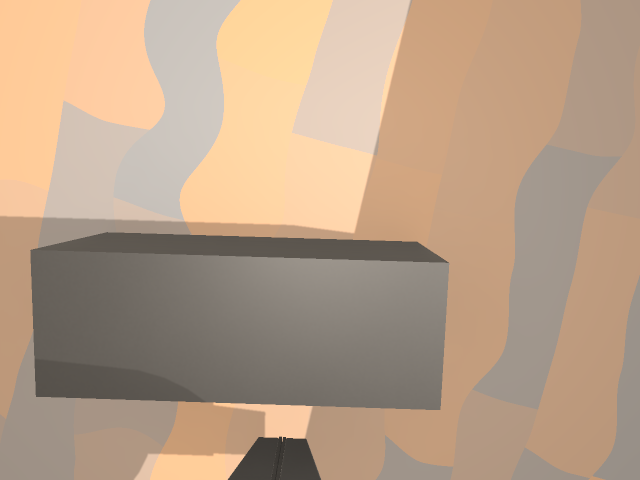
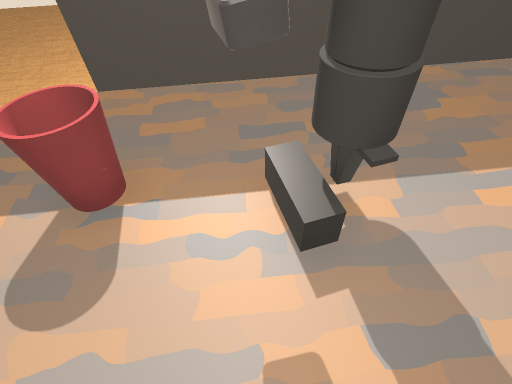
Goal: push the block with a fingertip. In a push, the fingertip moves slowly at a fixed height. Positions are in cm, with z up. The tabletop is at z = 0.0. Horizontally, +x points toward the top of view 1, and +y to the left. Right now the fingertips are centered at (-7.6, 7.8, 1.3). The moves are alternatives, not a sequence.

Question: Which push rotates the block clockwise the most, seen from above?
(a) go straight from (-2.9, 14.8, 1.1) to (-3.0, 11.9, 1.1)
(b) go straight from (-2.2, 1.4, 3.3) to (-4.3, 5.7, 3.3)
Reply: (b)
